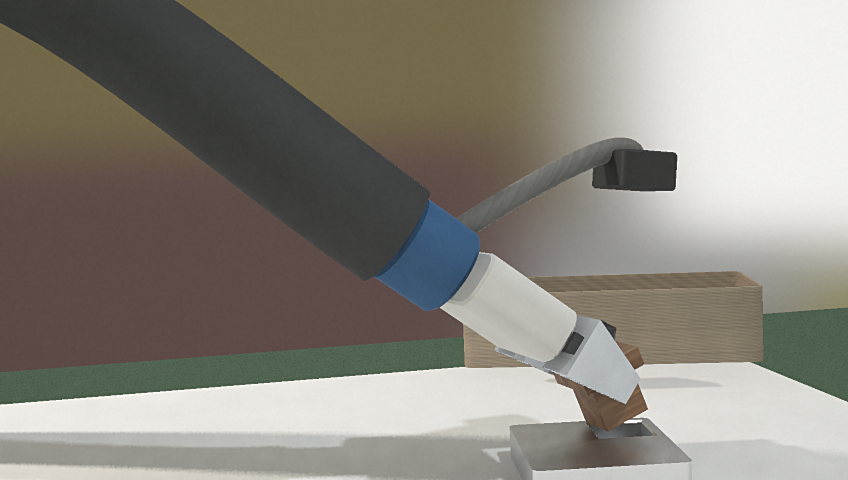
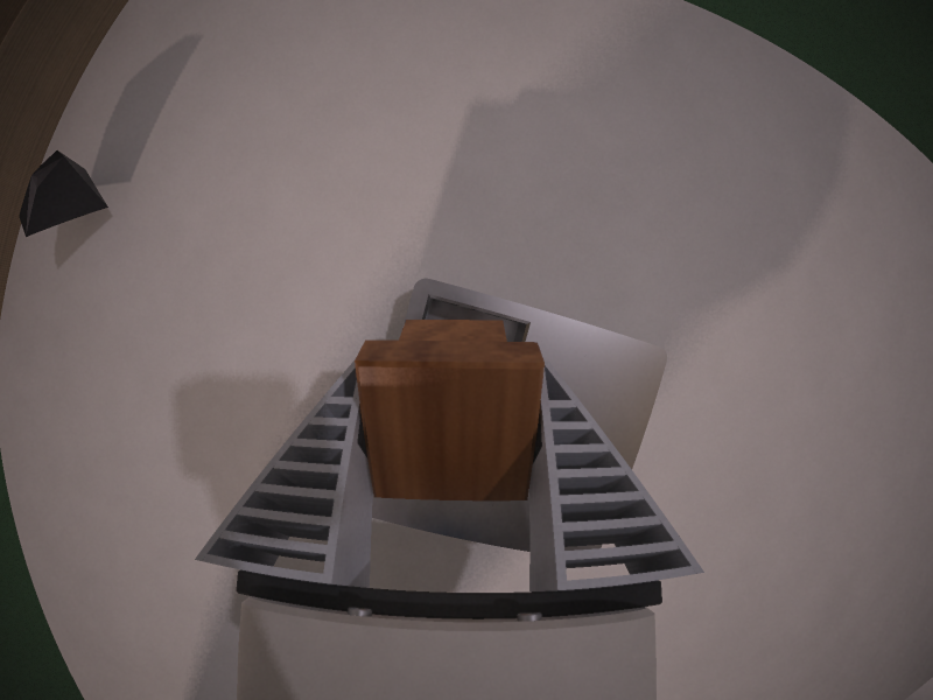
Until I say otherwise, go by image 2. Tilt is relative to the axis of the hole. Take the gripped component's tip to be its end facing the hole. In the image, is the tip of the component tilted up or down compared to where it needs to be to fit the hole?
up

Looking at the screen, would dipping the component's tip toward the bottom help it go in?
Yes

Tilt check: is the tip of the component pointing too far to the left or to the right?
right

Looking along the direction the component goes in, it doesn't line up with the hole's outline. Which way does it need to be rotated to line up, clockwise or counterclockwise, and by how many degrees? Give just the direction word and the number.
clockwise 15

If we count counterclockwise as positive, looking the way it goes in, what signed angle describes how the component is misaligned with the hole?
15°

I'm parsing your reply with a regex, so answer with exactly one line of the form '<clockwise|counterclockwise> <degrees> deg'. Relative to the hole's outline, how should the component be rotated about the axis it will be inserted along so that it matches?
clockwise 15 deg

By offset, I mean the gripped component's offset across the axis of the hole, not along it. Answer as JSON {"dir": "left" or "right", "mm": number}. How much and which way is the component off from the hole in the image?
{"dir": "left", "mm": 4}

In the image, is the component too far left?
Yes
